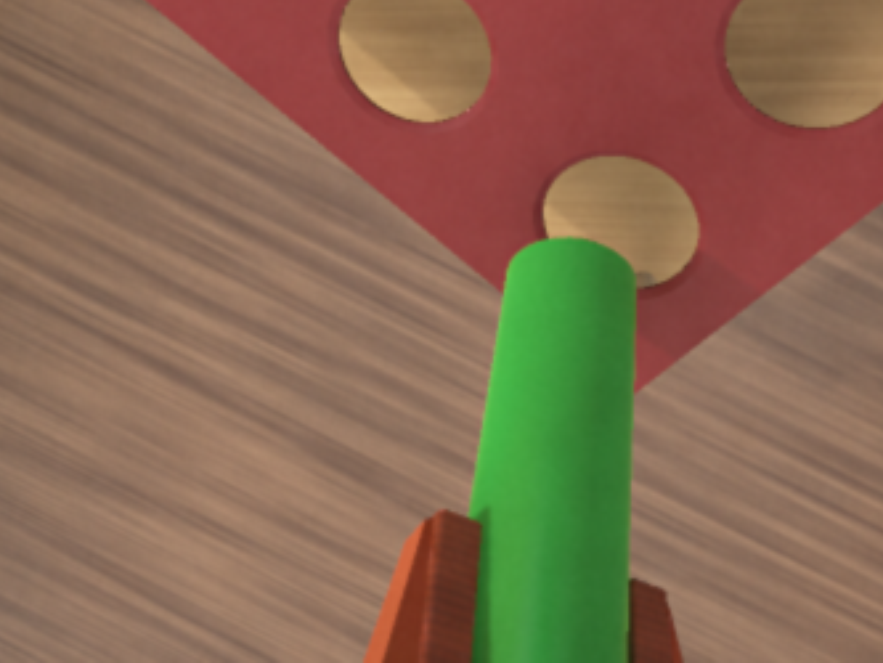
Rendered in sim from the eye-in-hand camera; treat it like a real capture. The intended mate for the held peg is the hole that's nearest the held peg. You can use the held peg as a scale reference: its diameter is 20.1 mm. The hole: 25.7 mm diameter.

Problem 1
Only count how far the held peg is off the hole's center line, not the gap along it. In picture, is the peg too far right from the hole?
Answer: No
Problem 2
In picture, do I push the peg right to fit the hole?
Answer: Yes
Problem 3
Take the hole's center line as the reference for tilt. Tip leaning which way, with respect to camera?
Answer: Toward the camera.
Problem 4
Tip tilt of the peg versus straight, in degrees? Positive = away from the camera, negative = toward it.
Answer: -13°
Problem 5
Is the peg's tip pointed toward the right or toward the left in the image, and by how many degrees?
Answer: Toward the left, 11°
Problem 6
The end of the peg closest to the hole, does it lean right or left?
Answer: It leans left.
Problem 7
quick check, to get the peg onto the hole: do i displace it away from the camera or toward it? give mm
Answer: toward the camera, 4.4 mm
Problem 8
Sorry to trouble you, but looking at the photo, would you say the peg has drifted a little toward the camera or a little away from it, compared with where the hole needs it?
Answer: away
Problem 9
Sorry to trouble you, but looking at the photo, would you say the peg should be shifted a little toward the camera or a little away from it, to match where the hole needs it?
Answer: toward
